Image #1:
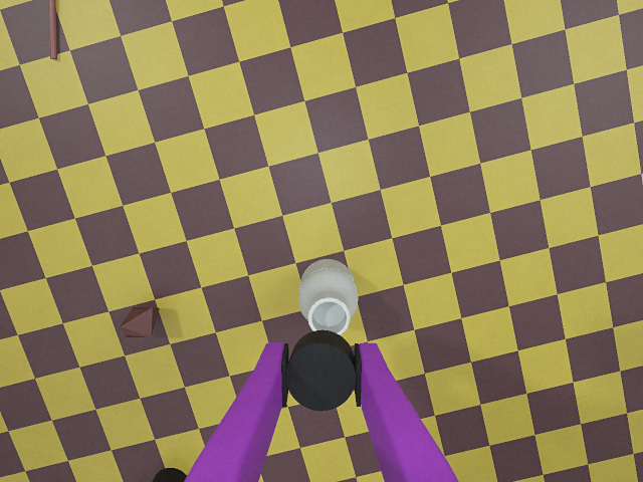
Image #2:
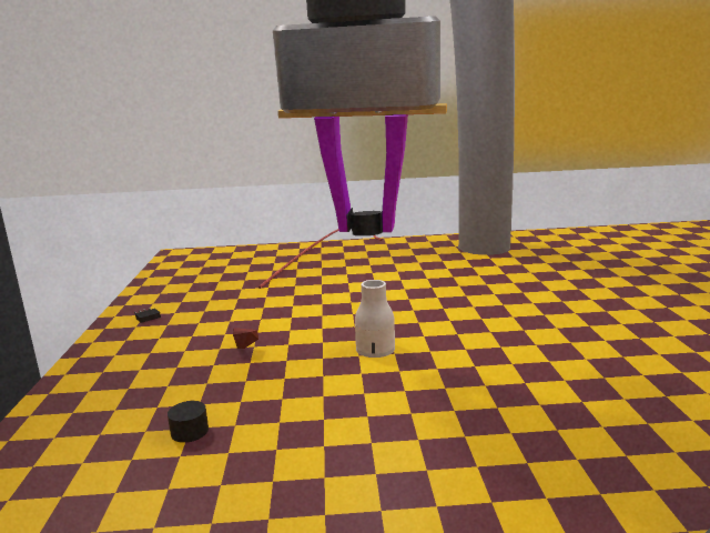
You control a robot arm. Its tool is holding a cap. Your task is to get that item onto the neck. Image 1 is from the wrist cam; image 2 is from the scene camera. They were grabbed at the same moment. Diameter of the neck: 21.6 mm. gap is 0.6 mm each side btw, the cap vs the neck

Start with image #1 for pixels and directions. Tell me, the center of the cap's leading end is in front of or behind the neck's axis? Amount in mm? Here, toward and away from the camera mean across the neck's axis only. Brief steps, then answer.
Image #1: leading end at (322, 360), neck at (329, 318)
Image #2: leading end at (367, 233), neck at (373, 283)
Let g be the gap along the axis, d the offset away from image #1's camera, and s the offset to the right in image #1
s ≈ -3.4 mm
In image #1 it looks 17.0 mm out along the axis: 0.34 g + 0.94 d + 0.02 s = 17.0
In image #2 it looks 42.2 mm out along the axis: 0.94 g - 0.34 d - 0.05 s = 42.2
Solving: g = 45.3 mm, d = 1.8 mm
Answer: behind, 1.8 mm

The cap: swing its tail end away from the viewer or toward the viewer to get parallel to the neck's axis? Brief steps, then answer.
If it were straight, the cap would be seen about 25° from end-on
It's seen about 20° from end-on
Its tail end leans 25 - 20 = 5° toward the viewer, so its leading end points away from the viewer
Answer: away

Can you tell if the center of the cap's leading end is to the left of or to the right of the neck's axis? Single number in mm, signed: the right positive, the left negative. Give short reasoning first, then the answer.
Leading end at (322, 360), neck at (329, 318)
Gap along the axis ≈ 45.4 mm
Pushed straight on, it lands at (322, 322)
Its miss has a component of 6.8 px to the left
Scale that way ≈ 1.97 px/mm
Offset = 6.8 / 1.97 = 3.5 mm
Answer: -3.5

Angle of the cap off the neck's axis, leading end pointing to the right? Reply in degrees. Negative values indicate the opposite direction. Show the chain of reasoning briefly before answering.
Leading end at (322, 360)
10 mm back along its center line: (321, 370)
If it were straight, that would be at (322, 372)
The difference has a component of 1.2 px to the left
At about 2.59 px/mm, that's 1.2 / 2.59 = 0.5 mm
Its tail end leans asin(0.5 / 10) = 3° that way, so its leading end points to the right
Answer: 3

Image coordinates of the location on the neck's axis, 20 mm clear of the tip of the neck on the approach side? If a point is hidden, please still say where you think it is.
(329, 333)

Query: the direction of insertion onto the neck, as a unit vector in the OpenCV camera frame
[0.00, -0.17, 0.99]

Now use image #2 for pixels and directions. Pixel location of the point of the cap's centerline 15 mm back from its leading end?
(366, 215)

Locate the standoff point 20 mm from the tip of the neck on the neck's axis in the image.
(372, 261)

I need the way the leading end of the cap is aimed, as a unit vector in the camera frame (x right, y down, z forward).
[0.07, 0.97, 0.22]

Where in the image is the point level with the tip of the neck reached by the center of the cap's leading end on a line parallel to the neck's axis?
(369, 284)

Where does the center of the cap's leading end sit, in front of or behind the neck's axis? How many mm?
in front, 1.3 mm
